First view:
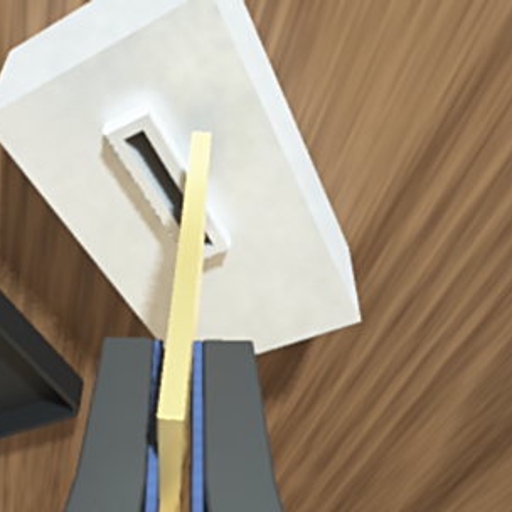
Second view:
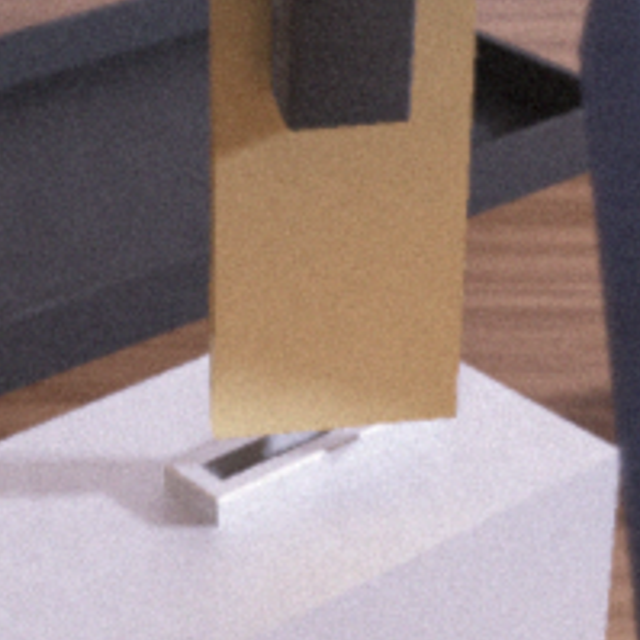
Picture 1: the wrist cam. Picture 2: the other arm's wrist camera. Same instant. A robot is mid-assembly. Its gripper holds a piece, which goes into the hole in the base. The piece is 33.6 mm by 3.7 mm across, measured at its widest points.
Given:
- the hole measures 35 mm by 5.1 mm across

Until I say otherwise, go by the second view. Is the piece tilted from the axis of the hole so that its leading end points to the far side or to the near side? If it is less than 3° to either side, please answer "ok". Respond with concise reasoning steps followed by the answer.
If it were straight, the piece would be seen about 58° from end-on
It's seen about 60° from end-on
Its rear end leans 60 - 58 = 2° to the far side, so its leading end points to the near side
Answer: ok
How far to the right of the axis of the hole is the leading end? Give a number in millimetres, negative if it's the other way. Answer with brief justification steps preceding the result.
Leading end at (333, 423), hole at (307, 429)
Gap along the axis ≈ 4.7 mm
Pushed straight in, it lands at (332, 452)
Its miss has a component of 26.1 px right
Scale that way ≈ 7.27 px/mm
Offset = 26.1 / 7.27 = 3.6 mm
Answer: +3.6
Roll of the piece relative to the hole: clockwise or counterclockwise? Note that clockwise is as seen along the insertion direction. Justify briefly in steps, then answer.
Across its leading end, its midline runs from (212, 433) to (453, 412)
Matched to the hole, that would run from (238, 463) to (422, 385)
So it's rolled about 29° clockwise
Answer: Clockwise
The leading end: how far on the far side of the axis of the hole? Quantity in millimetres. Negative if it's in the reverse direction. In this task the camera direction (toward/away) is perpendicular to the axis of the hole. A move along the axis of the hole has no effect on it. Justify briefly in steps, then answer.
The second view: leading end at (333, 423), hole at (307, 429)
The first view: leading end at (198, 200), hole at (171, 195)
Let g be the gap along the axis, d the offset away from the second view's camera, and s the offset to the right in the second view
s ≈ 3.6 mm
In the second view it looks 0.9 mm out along the axis: 0.85 g + 0.53 d = 0.9
In the first view it looks 6.2 mm across the axis (right is positive): -0.99 d + 0.17 s = 6.2
Solving: g = 4.6 mm, d = -5.6 mm
Answer: -5.6
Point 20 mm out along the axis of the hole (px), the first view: (167, 250)
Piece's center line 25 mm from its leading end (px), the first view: (191, 272)
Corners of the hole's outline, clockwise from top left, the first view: (123, 139), (143, 129), (213, 244), (195, 252)
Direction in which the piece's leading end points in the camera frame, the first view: [0.09, -0.78, 0.62]
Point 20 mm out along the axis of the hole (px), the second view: (309, 303)
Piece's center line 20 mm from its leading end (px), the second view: (336, 291)
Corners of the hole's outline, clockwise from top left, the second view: (197, 465), (386, 380), (411, 395), (222, 481)
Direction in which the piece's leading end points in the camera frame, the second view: [0.01, 0.93, 0.36]
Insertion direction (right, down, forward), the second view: [0.01, 0.92, 0.40]
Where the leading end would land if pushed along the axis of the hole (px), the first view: (198, 188)
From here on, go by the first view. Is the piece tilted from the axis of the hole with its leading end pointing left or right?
Right
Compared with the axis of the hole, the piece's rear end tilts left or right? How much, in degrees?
2° left
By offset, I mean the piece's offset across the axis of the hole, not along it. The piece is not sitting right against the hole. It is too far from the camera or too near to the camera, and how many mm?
Too near to the camera, by 2.4 mm.
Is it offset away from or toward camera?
Toward
